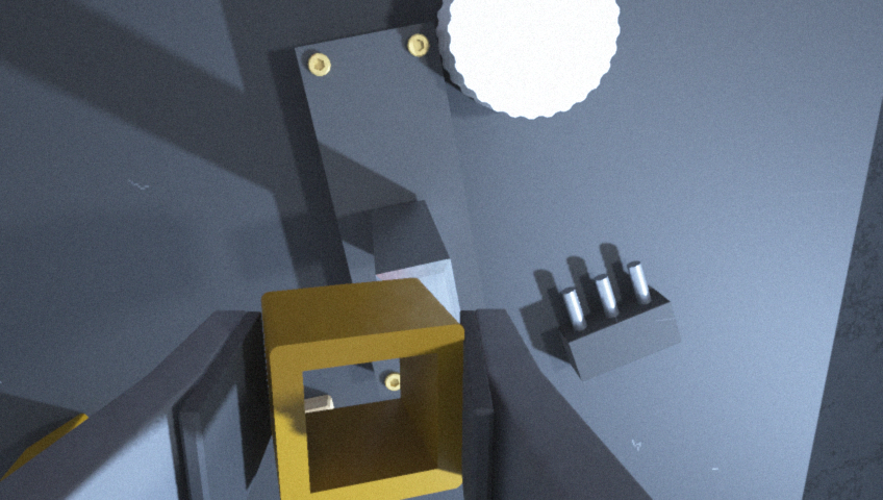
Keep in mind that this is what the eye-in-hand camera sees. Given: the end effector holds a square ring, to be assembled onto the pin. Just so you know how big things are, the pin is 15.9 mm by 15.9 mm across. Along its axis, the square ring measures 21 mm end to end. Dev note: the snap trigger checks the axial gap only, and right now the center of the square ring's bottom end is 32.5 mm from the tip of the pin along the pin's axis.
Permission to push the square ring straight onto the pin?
No. Swing the square ring's tail end 11° to the left, pivoting on its leading end. Turn it 11° anticlockwise, as seen from its tail end. Move the square ring 14.3 mm to the right and 5.8 mm further from the camera. Then push it straight on.

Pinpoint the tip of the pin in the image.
(421,304)

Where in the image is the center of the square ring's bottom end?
(346,357)

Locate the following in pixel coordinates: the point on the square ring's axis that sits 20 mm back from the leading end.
(373,420)

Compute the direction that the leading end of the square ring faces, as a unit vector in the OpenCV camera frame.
[-0.31, -0.26, 0.91]

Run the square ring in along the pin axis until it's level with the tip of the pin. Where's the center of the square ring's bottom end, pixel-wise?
(349,286)

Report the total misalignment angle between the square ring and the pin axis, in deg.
11°
